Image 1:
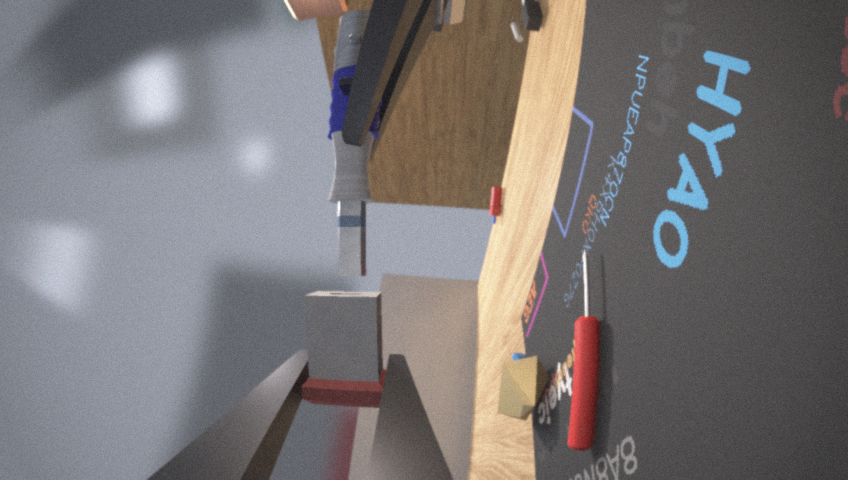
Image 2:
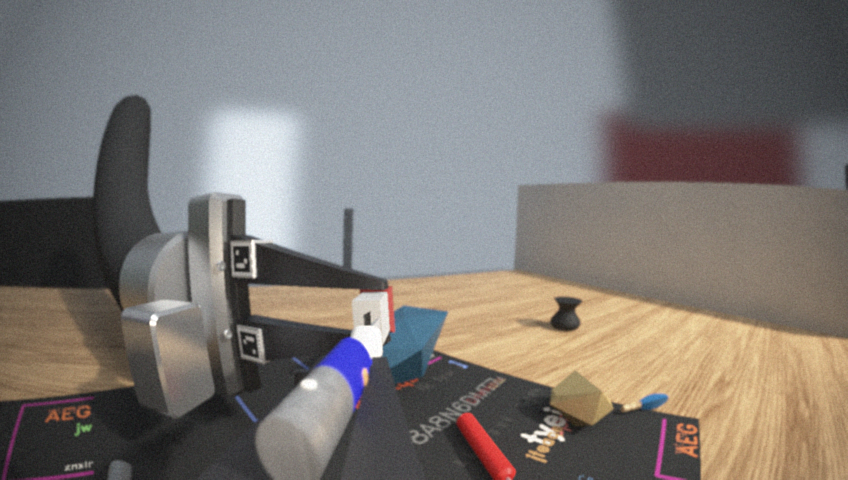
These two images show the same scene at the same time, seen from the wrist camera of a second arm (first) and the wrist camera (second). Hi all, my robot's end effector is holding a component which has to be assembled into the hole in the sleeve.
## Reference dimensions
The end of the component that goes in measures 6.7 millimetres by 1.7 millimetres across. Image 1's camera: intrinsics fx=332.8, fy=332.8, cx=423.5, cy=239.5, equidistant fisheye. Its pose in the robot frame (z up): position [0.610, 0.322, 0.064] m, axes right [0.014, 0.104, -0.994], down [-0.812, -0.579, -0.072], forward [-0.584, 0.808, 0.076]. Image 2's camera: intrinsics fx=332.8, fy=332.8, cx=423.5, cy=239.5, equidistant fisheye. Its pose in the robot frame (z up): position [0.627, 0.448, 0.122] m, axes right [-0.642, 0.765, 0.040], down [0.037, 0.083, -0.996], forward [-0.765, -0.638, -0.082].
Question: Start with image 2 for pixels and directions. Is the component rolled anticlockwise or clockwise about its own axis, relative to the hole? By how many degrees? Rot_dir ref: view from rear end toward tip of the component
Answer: clockwise, 1.1°

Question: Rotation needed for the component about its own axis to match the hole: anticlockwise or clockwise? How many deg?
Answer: anticlockwise, 1.1°

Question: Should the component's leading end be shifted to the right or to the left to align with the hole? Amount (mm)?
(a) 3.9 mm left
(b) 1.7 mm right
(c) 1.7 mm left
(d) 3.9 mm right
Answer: a

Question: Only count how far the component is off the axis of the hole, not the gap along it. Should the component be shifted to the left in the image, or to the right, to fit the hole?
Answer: It should be shifted to the left.
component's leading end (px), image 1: [351, 275]
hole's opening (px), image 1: [344, 293]
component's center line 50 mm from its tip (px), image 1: [357, 72]
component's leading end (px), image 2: [377, 327]
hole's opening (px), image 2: [367, 322]
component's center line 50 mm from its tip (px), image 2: [328, 399]
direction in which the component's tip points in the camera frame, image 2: [0.04, 0.00, 1.00]
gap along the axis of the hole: 3.7 mm
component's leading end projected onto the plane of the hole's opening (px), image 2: [379, 324]
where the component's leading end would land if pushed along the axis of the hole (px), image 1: [351, 292]
